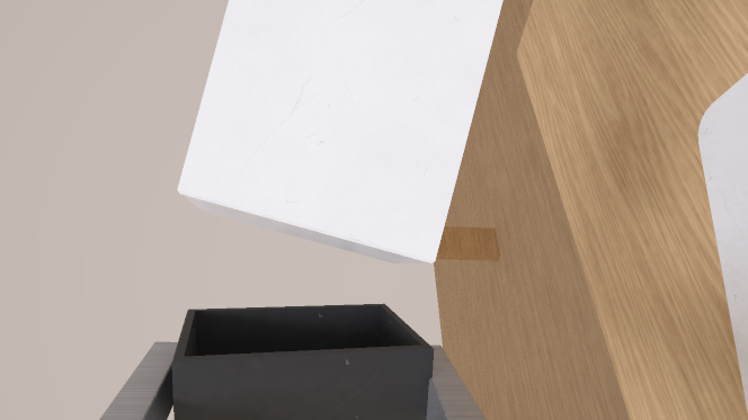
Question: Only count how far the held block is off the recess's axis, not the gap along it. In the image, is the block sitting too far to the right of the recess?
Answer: Yes

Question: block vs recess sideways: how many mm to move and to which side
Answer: 1 mm, left

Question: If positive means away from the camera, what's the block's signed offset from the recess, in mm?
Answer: -11 mm

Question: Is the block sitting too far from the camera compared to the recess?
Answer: No

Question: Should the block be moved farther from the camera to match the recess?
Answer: Yes

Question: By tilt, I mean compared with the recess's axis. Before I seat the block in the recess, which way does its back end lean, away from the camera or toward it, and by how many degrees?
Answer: Away from the camera, by 10.9 degrees.

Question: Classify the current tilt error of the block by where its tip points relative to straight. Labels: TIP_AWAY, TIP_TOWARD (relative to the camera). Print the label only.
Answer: TIP_TOWARD

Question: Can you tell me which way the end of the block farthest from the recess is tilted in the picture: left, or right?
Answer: Right

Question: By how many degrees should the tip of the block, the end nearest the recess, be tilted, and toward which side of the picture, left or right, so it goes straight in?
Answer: 14.3° to the right

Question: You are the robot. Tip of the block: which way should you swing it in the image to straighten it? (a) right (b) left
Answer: a
